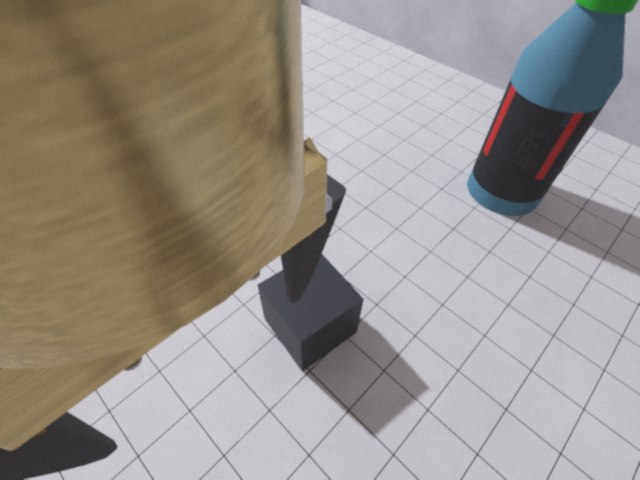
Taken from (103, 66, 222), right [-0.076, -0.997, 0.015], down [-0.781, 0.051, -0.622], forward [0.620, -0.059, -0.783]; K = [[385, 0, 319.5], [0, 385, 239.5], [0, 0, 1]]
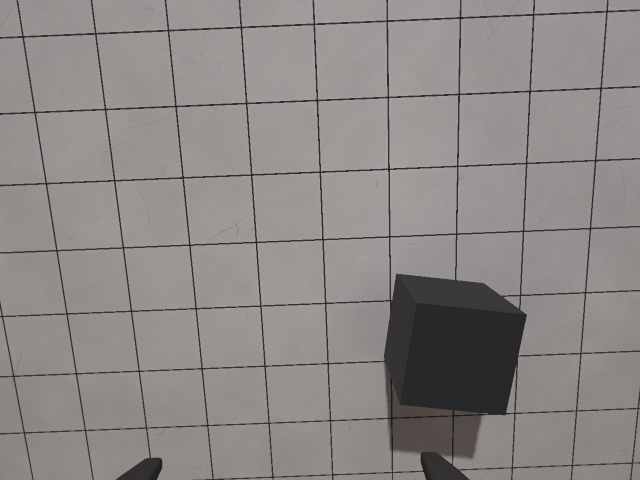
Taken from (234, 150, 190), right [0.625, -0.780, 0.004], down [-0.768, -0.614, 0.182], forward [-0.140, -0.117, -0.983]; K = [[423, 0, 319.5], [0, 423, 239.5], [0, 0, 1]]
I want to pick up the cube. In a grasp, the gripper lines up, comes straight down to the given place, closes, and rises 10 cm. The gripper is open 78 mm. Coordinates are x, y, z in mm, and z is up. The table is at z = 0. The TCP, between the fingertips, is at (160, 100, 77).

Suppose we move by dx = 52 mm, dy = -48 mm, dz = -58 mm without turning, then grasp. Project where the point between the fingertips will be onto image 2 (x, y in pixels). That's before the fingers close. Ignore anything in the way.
(461, 345)

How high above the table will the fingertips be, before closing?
19 mm

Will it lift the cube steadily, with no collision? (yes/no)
yes

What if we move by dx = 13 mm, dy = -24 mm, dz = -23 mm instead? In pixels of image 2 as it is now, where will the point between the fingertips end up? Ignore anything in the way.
(370, 429)

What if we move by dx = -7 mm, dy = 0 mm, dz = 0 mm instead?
(277, 475)

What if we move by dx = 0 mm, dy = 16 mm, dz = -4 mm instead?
(252, 422)
